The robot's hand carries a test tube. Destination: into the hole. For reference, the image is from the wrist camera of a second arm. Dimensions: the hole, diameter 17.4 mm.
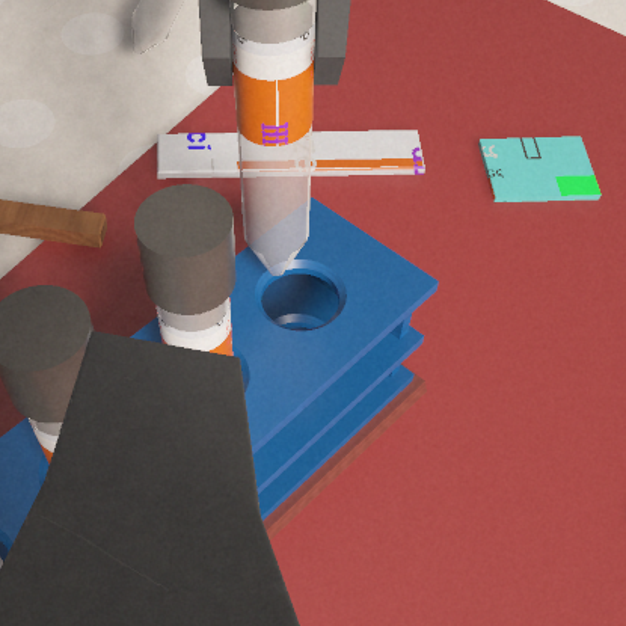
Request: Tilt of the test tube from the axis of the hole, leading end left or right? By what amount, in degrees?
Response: right, 1°
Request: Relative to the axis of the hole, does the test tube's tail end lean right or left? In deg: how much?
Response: left, 1°
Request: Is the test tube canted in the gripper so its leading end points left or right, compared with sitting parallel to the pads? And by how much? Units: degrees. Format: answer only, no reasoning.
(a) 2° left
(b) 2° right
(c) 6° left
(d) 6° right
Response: b
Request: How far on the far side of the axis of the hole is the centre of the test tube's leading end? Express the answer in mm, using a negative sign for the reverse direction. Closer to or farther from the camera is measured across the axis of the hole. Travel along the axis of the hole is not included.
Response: 3.8
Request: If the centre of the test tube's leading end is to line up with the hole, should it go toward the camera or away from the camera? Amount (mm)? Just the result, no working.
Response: toward, 3.8 mm
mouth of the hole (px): (300, 294)
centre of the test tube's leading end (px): (276, 270)
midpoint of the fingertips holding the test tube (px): (272, 72)
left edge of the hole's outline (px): (261, 292)
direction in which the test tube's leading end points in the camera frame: [0.08, 0.55, 0.83]
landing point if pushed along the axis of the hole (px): (276, 280)
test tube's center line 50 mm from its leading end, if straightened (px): (280, 78)
